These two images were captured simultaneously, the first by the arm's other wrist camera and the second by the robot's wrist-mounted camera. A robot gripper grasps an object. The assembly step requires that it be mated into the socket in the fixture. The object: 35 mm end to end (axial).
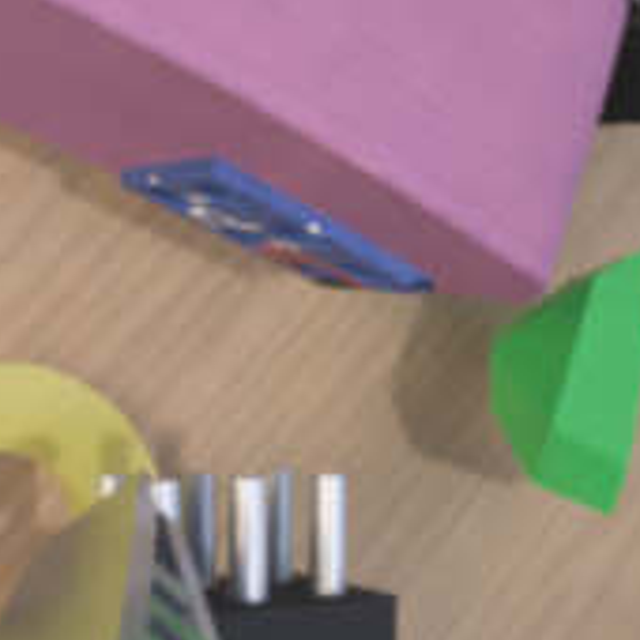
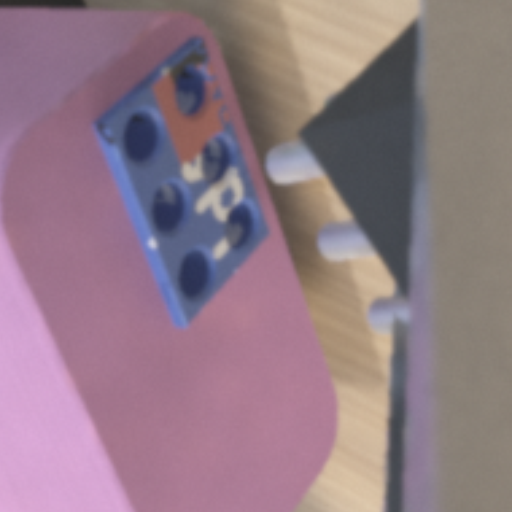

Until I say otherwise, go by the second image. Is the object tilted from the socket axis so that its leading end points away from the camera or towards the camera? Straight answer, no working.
away
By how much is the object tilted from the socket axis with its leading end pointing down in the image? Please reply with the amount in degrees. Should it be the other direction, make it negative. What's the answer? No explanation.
+11
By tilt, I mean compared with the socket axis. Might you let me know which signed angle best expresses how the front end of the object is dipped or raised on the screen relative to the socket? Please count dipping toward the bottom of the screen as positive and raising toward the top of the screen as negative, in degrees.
+11°
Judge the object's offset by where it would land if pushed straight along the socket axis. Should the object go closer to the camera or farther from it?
Farther
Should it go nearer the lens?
No
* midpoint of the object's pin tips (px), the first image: (221, 475)
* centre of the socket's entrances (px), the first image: (273, 238)
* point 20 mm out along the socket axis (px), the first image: (222, 382)
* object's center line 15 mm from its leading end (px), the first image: (221, 594)
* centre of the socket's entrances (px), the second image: (195, 183)
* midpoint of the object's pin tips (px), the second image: (359, 212)
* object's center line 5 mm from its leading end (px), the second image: (385, 208)
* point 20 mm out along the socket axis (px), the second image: (309, 197)
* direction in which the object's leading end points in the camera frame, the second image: [-0.59, 0.14, 0.79]
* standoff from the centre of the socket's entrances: 31 mm
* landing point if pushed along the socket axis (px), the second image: (174, 189)
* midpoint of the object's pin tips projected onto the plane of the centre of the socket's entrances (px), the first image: (304, 244)
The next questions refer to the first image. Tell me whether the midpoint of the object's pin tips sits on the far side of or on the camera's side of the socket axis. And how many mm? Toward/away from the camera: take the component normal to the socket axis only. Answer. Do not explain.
3 mm to the camera's side
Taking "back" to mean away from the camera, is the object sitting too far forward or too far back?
too far forward
